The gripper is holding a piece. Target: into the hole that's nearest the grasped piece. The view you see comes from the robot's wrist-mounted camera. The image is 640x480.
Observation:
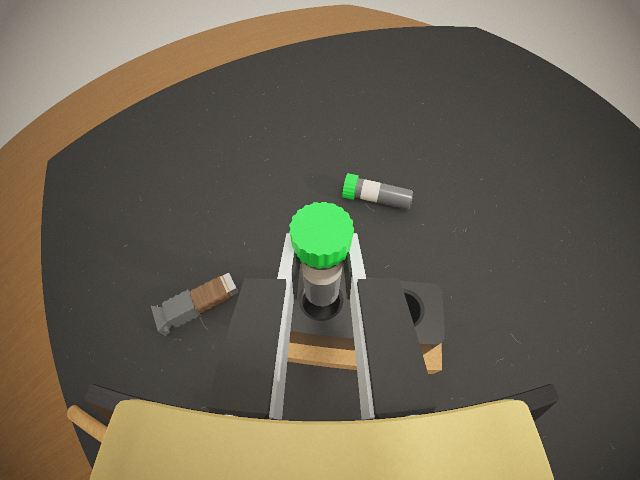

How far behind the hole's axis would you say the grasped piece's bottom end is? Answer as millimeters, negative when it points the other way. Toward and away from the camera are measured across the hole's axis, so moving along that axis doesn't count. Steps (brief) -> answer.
Tip at (321, 290), hole at (321, 299)
Gap along the axis ≈ 9.0 mm
Pushed straight in, it lands at (321, 296)
Its miss has a component of 2.9 px away from the viewer
Scale that way ≈ 1.49 px/mm
Offset = 2.9 / 1.49 = 1.9 mm
Answer: 1.9

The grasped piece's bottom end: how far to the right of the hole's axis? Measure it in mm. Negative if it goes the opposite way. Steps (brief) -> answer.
Tip at (321, 290), hole at (321, 299)
Gap along the axis ≈ 9.0 mm
Pushed straight in, it lands at (321, 296)
Its miss has a component of 0.8 px to the right
Scale that way ≈ 1.62 px/mm
Offset = 0.8 / 1.62 = 0.5 mm
Answer: 0.5

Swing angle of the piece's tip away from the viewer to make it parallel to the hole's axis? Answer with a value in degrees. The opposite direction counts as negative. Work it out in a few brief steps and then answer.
If it were straight, the piece would be seen about 25° from end-on
It's seen about 21° from end-on
Its top leans 25 - 21 = 4° toward the viewer, so its tip points away from the viewer
Answer: -4

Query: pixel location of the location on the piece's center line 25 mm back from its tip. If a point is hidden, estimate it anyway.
(321, 273)

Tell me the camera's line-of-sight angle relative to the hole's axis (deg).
23

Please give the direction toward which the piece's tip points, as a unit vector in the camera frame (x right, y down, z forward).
[0.00, 0.51, 0.86]

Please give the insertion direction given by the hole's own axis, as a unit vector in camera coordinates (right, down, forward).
[0.00, 0.55, 0.83]
